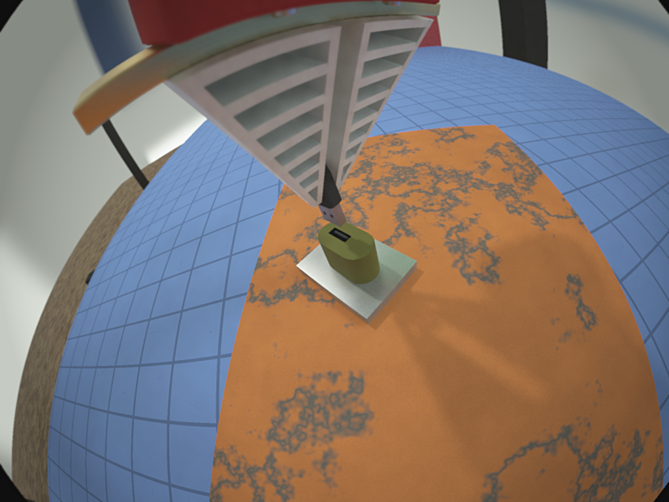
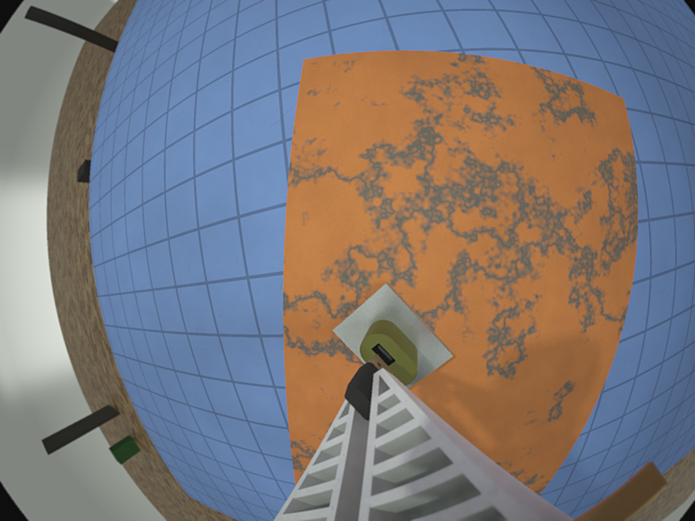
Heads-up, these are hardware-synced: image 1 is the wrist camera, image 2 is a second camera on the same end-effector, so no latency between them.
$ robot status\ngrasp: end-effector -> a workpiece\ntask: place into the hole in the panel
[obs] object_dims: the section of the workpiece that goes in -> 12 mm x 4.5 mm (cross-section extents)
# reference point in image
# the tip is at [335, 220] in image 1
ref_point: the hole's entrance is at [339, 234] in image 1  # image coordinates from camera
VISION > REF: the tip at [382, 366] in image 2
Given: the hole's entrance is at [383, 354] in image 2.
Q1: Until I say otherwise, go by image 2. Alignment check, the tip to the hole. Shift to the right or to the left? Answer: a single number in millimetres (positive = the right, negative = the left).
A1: -0.7

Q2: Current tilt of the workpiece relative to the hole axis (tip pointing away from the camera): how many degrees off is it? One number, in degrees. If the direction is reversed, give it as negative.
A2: 2

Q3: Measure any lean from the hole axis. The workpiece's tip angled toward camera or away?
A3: away

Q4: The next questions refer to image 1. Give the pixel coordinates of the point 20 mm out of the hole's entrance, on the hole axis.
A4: [328, 204]

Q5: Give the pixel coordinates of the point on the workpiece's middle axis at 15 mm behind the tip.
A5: [324, 195]

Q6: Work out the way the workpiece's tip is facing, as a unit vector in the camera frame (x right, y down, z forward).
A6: [0.32, 0.67, 0.67]

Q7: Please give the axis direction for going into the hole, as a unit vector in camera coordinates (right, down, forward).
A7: [0.24, 0.65, 0.72]

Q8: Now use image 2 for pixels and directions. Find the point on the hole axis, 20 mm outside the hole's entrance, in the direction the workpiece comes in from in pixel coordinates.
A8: [377, 375]

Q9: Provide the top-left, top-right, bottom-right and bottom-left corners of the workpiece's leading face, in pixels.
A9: [369, 359], [377, 353], [394, 373], [386, 378]

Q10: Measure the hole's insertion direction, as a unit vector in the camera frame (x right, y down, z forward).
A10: [0.23, -0.09, 0.97]

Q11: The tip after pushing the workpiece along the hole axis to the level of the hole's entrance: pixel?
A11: [384, 356]

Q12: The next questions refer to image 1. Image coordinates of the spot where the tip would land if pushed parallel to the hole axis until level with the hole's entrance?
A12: [340, 235]

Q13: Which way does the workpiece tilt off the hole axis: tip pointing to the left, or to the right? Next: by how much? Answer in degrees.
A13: Right, 4°

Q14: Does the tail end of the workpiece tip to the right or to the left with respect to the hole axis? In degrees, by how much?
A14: Left, 4°
